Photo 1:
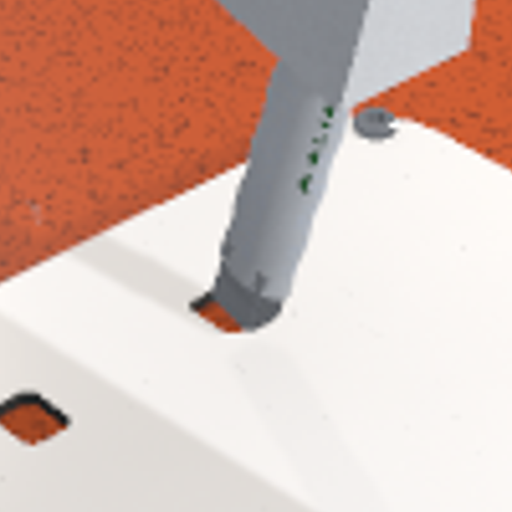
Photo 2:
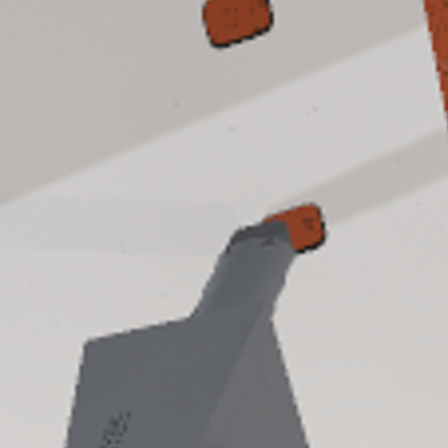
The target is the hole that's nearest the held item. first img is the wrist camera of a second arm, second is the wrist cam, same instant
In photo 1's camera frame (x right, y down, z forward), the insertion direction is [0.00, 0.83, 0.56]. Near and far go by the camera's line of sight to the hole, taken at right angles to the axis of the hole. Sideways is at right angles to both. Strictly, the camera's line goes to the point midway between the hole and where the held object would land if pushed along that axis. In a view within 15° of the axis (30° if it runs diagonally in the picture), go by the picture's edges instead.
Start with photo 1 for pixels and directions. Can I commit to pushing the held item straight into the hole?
No. Swing the held item's tail end 12° left and 12° away from the camera, pivoting on its leading end. Shift the held item 1.9 mm left and 3.9 mm away from the camera. Then slide it straight in.
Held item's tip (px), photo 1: (245, 305)
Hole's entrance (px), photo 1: (228, 309)
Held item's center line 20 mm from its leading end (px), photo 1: (282, 185)
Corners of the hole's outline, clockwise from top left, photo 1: (187, 305), (224, 285), (269, 314), (231, 335)
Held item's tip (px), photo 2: (263, 242)
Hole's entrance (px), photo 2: (292, 232)
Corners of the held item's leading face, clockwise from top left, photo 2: (230, 229), (285, 216), (295, 254), (241, 267)
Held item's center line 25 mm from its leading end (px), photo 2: (229, 321)
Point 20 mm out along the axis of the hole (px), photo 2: (317, 277)
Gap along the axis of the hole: 3.6 mm
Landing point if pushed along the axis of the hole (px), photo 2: (259, 234)
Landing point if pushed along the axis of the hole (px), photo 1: (245, 330)
